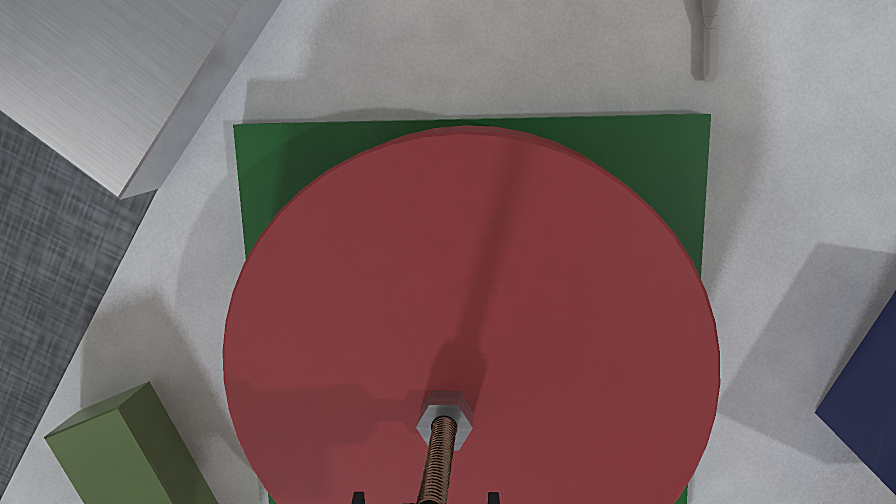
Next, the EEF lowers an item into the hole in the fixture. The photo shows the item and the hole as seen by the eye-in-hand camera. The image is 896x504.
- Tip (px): (444, 427)
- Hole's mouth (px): (444, 427)
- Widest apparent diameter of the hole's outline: 27 px
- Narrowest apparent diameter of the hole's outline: 24 px
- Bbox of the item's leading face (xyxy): [432, 416, 456, 438]
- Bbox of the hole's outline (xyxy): [430, 415, 457, 439]
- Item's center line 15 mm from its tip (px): (438, 460)
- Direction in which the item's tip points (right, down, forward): [0.08, -0.23, 0.97]
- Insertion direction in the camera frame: [0.08, -0.23, 0.97]
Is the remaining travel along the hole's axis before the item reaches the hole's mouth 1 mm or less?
Yes
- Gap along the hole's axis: 0.2 mm
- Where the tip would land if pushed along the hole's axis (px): (444, 427)
